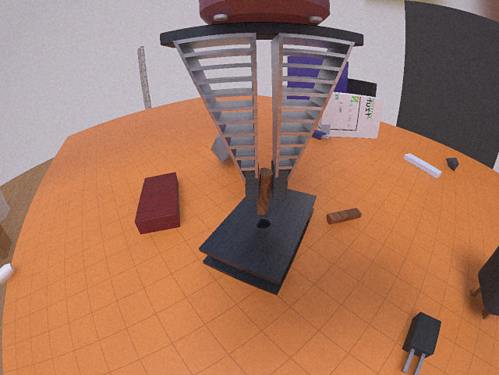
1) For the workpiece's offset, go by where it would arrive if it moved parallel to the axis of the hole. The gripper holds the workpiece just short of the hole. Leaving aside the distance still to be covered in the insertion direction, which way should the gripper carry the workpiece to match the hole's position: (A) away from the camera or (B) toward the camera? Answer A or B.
B
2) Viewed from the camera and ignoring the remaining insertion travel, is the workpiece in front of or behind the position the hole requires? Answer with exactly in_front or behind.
behind
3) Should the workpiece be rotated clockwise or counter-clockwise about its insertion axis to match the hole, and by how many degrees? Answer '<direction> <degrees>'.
clockwise 29
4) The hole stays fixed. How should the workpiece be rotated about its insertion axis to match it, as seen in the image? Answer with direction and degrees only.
clockwise 29 degrees
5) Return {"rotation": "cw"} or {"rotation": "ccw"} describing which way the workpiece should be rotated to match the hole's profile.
{"rotation": "cw"}
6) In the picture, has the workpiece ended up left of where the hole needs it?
Yes
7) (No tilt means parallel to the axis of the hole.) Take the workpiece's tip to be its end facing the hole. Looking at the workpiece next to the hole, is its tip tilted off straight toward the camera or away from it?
Its tip is tilted off away from the camera.
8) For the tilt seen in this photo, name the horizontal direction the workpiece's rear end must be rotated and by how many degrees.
Left, 5°
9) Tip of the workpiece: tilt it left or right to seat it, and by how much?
Right by 5°
